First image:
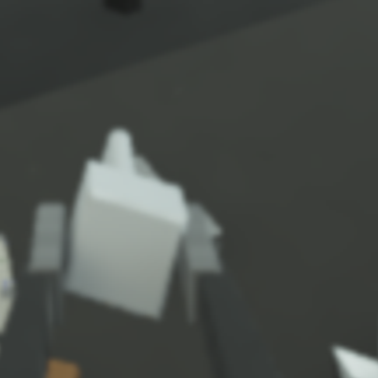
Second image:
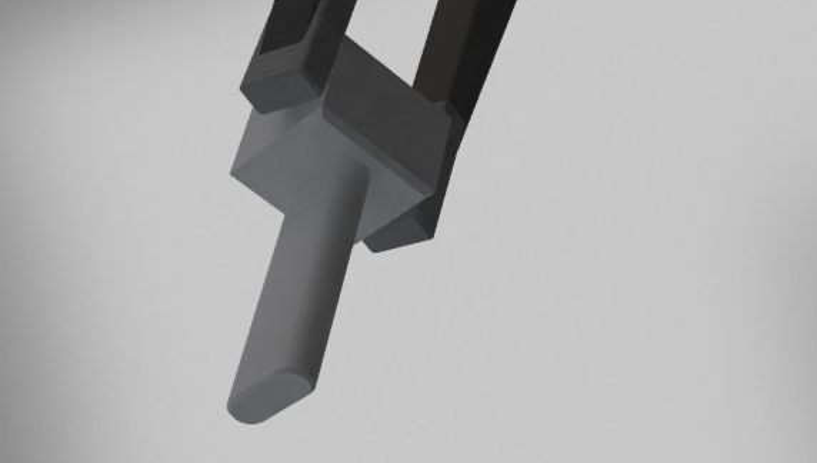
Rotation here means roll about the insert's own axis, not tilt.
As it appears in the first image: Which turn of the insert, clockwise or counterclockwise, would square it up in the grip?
Counterclockwise
